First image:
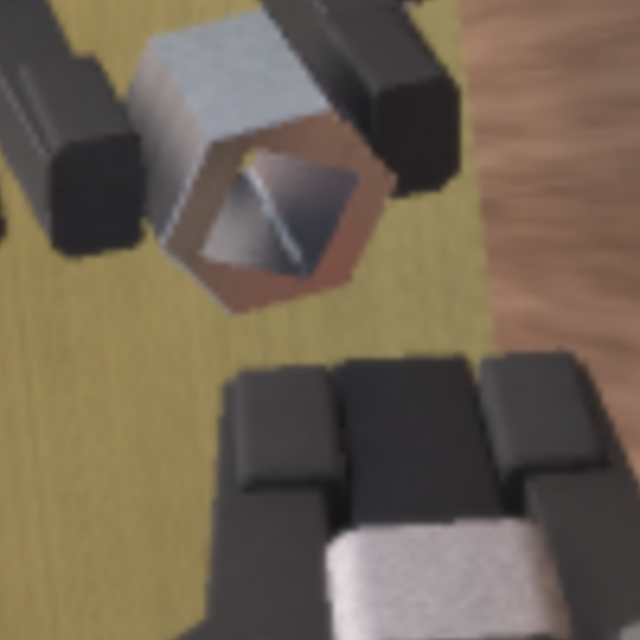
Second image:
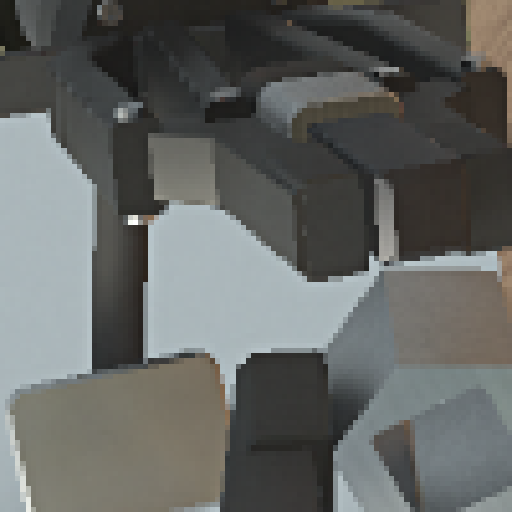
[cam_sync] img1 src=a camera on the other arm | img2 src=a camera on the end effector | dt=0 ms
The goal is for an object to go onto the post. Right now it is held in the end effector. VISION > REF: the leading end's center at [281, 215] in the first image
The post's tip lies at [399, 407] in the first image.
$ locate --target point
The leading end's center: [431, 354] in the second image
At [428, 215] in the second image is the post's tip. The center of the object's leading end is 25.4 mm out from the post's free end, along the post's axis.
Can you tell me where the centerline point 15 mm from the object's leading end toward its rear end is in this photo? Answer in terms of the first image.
[237, 142]
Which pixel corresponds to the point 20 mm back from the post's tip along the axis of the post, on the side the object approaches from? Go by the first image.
[381, 307]
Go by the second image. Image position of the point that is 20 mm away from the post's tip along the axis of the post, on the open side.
[487, 259]
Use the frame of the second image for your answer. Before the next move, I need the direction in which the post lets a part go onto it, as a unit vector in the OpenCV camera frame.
[-0.19, -0.20, 0.96]
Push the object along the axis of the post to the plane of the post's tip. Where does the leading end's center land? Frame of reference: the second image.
[362, 288]
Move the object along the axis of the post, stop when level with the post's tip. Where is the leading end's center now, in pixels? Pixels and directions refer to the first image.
[293, 335]
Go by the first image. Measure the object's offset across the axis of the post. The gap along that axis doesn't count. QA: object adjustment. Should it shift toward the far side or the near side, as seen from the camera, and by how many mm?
Far side, 9.2 mm
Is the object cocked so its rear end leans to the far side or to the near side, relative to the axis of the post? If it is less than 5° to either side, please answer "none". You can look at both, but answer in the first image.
Near side
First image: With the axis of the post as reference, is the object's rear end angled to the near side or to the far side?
Near side
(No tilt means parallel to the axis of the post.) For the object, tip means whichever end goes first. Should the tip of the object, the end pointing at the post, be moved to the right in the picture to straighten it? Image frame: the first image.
No
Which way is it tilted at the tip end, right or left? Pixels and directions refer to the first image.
right
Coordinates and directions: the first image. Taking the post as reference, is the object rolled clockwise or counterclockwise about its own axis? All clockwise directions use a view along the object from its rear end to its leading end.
Counterclockwise
